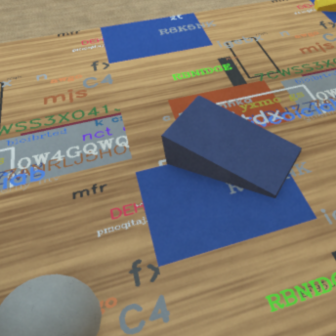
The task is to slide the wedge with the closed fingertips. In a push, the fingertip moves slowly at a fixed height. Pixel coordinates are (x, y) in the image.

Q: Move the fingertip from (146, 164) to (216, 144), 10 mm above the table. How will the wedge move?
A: It slides, and turns clockwise by about 10° (seen from above).
